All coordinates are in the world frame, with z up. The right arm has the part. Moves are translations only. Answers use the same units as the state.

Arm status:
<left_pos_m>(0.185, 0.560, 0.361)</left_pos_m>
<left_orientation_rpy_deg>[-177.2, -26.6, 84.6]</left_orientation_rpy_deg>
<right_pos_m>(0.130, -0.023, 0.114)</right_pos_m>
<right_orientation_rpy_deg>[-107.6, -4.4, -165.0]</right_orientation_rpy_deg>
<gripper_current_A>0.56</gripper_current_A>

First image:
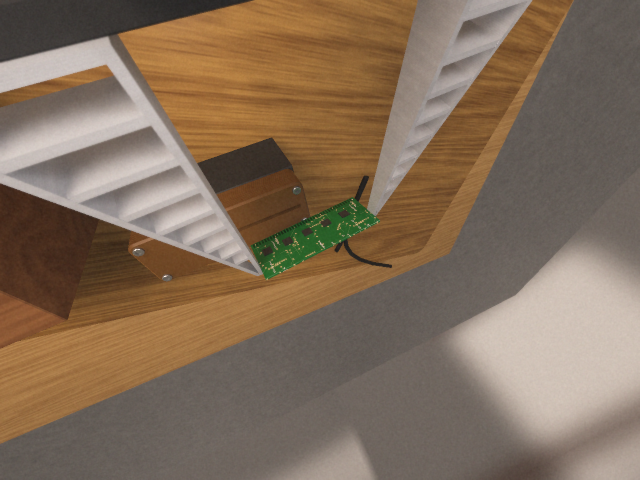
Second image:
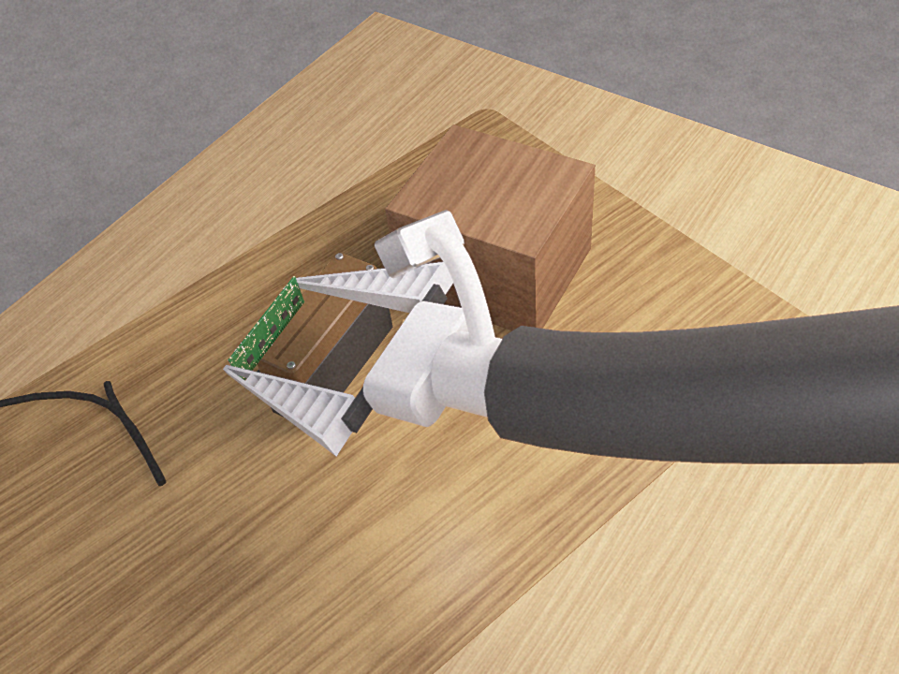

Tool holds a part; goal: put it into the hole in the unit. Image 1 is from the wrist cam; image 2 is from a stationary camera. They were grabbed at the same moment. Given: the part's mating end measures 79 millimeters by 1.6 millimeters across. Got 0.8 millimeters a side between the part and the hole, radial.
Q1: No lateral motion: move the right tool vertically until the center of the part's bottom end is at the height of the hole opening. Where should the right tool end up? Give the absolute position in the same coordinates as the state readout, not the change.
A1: (0.130, -0.023, 0.097)
